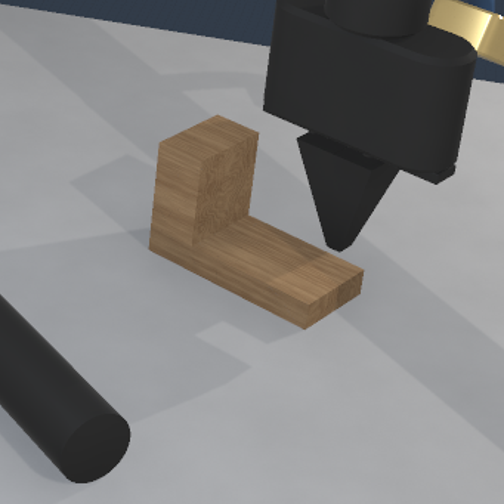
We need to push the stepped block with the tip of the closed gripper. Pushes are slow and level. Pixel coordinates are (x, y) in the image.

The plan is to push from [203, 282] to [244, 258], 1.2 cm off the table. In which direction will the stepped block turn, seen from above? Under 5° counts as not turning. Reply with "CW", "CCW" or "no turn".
CCW
